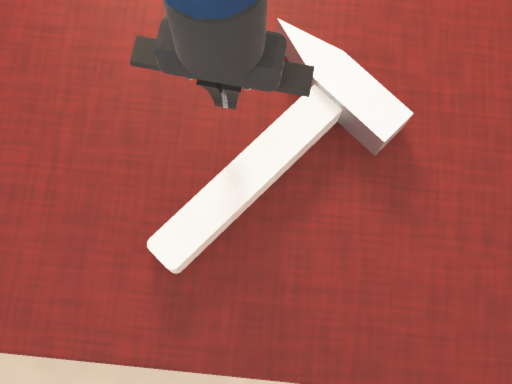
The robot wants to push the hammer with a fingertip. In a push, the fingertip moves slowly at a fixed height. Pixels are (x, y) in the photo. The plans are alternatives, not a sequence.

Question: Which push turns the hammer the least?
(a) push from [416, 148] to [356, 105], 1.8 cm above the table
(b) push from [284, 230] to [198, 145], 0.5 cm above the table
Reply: (a)

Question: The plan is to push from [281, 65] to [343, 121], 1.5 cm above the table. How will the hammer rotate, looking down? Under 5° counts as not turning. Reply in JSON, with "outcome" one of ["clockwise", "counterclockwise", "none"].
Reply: {"outcome": "counterclockwise"}

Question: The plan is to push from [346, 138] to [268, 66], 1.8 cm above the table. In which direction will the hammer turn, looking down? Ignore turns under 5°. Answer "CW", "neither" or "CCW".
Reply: CW

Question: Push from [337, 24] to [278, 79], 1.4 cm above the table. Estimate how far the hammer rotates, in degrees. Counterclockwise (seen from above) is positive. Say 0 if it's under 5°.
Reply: 34

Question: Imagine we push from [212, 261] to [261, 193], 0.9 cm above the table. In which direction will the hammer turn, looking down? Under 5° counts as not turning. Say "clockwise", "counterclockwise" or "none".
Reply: none

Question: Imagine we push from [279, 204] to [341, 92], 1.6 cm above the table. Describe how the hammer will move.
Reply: It slides, and turns clockwise by about 15° (seen from above).

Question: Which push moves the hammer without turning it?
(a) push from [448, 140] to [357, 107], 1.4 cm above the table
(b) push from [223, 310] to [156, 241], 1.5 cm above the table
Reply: (a)

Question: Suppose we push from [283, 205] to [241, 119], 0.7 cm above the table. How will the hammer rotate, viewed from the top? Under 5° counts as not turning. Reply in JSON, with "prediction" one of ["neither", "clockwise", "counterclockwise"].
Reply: {"prediction": "clockwise"}

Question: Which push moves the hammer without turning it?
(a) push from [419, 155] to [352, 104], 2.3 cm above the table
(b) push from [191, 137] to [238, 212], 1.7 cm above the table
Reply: (a)
